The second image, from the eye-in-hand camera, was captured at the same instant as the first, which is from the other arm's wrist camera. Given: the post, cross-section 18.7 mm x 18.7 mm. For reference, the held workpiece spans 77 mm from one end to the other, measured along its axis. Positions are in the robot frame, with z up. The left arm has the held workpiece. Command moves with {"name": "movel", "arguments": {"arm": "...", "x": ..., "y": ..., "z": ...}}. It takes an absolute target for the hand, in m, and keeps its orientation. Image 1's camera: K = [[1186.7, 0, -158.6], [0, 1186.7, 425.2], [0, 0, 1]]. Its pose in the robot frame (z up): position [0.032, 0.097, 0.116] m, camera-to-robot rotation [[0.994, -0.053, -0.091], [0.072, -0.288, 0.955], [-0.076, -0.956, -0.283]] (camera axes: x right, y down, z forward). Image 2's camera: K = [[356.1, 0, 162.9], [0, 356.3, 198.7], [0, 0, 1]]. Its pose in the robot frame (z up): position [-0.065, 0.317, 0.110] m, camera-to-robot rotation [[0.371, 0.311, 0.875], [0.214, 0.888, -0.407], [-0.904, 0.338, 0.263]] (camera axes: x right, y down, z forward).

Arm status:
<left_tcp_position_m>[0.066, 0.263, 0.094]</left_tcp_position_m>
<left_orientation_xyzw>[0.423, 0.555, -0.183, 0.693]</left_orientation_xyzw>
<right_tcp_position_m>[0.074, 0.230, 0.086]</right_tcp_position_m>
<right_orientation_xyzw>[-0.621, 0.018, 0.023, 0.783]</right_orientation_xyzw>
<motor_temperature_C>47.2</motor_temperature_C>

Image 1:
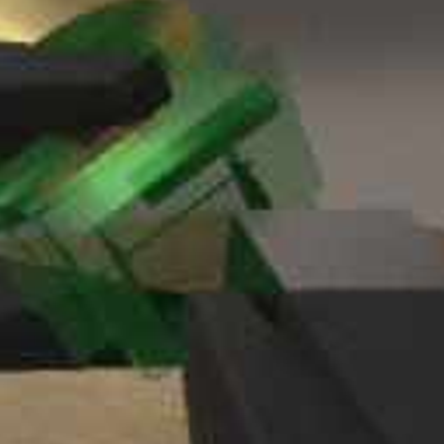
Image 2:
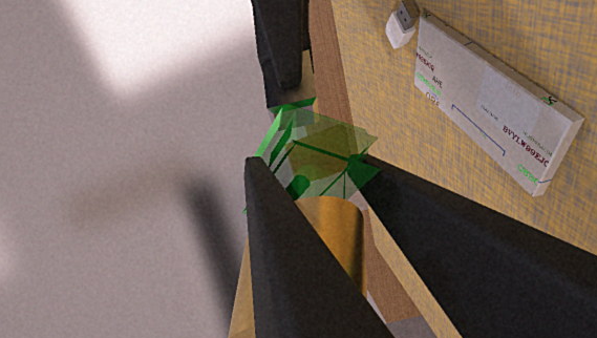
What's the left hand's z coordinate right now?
0.094 m
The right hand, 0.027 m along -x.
{"name": "movel", "arguments": {"arm": "right", "x": 0.047, "y": 0.230, "z": 0.086}}
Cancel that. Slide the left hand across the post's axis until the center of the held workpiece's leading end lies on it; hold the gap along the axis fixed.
{"name": "movel", "arguments": {"arm": "left", "x": 0.073, "y": 0.262, "z": 0.096}}
